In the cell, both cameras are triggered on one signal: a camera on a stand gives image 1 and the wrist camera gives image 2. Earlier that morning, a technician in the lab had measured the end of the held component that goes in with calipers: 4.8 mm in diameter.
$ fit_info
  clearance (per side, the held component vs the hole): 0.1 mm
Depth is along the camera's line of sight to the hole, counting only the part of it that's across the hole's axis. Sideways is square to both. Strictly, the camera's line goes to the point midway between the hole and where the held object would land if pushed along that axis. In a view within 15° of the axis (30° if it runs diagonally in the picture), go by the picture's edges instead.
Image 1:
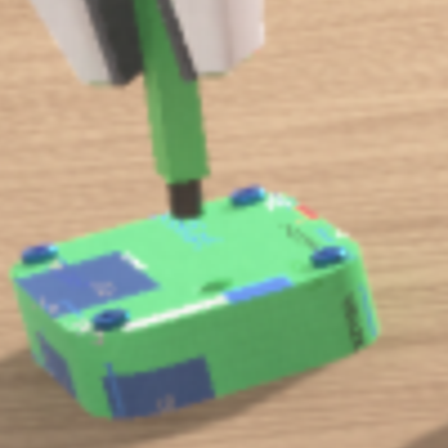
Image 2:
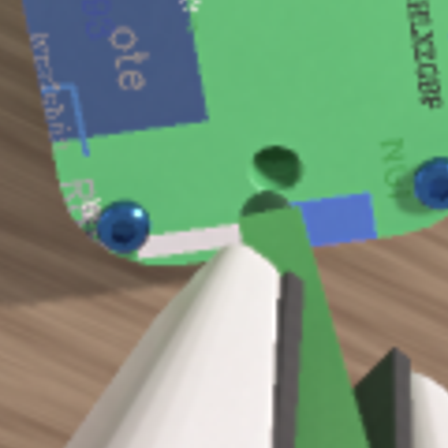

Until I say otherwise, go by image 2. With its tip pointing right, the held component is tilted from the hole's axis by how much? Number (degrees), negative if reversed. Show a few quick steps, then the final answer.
Tip at [265, 212]
30 mm back along its center line: [314, 408]
If it were straight, that would be at [267, 418]
The difference has a component of 47.7 px right
At about 12.91 px/mm, that's 47.7 / 12.91 = 3.7 mm
Its tail end leans asin(3.7 / 30) = 7° that way, so its tip points left
=> -7
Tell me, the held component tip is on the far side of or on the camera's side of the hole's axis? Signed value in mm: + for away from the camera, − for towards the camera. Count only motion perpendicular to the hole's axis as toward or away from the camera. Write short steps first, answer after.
Image 2: tip at [265, 212], hole at [275, 170]
Image 1: tip at [188, 216], hole at [214, 286]
Let g be the gap along the axis, d the offset away from image 2's camera, and s the offset to the right in image 2
s ≈ -1.0 mm
In image 2 it looks 3.8 mm out along the axis: 0.5 g + 0.87 d = 3.8
In image 1 it looks 10.5 mm out along the axis: 0.95 g - 0.3 d + 0.02 s = 10.5
Solving: g = 10.5 mm, d = -1.7 mm
=> -1.7
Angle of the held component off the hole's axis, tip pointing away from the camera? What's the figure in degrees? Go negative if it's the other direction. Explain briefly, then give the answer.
Tip at [265, 212]
30 mm back along its center line: [314, 408]
If it were straight, that would be at [267, 418]
The difference has a component of 7.3 px towards the camera
At about 11.02 px/mm, that's 7.3 / 11.02 = 0.7 mm
Its tail end leans asin(0.7 / 30) = 1° that way, so its tip points away from the camera
=> 1
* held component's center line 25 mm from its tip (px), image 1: [166, 43]
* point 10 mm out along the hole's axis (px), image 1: [197, 221]
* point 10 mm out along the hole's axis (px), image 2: [276, 224]
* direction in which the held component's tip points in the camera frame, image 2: [-0.13, -0.26, 0.95]
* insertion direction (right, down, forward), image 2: [-0.01, -0.29, 0.96]
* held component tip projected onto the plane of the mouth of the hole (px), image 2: [265, 155]
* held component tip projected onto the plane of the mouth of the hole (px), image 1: [206, 285]
